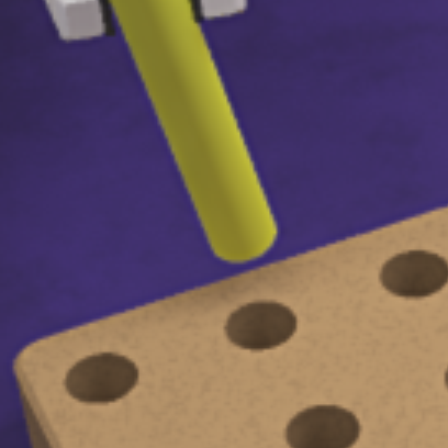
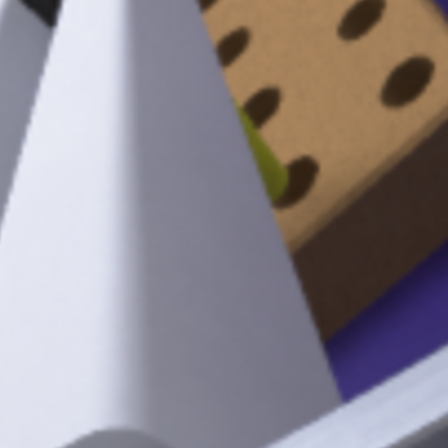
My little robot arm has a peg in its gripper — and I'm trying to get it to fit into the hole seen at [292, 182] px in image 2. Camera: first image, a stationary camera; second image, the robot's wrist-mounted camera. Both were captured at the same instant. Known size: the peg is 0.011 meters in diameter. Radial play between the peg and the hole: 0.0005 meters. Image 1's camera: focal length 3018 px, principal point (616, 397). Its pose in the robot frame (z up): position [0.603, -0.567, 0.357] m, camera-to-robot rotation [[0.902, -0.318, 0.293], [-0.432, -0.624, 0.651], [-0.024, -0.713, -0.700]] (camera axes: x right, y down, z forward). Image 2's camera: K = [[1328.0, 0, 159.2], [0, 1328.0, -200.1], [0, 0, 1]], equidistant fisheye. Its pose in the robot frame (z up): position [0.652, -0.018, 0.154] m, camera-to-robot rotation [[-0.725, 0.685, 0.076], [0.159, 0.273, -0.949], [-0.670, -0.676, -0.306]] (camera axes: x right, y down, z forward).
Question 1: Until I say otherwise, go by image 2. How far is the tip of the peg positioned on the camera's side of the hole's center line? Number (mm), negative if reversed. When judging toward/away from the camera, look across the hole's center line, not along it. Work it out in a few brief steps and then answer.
Image 2: tip at (260, 190), hole at (292, 182)
Image 1: tip at (243, 235), hole at (261, 325)
Let g be the gap along the axis, d the offset away from image 2's camera, and s the offset downward in image 2
s ≈ 4.6 mm
In image 2 it looks 3.2 mm out along the axis: 0.84 g + 0.55 d - 0.01 s = 3.2
In image 1 it looks 14.9 mm out along the axis: 0.74 g - 0.59 d + 0.33 s = 14.9
Solving: g = 10.3 mm, d = -9.8 mm
So: 9.8
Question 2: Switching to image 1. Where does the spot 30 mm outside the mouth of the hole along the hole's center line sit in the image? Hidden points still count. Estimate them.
(240, 185)
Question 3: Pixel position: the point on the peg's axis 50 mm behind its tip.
(158, 23)
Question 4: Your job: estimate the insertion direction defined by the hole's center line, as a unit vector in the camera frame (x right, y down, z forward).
[0.02, 0.71, 0.70]
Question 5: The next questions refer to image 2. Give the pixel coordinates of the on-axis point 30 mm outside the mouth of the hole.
(181, 85)
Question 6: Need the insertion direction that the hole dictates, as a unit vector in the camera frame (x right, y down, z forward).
[0.67, 0.68, 0.31]
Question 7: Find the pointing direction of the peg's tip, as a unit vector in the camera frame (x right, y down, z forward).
[0.54, 0.81, 0.25]
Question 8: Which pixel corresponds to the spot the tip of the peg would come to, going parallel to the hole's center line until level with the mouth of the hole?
(298, 222)
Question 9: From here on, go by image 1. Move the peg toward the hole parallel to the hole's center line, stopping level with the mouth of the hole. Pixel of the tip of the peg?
(250, 282)
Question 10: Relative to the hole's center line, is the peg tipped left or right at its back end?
Left
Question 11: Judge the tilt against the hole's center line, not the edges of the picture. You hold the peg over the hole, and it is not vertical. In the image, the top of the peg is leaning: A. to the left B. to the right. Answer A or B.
A
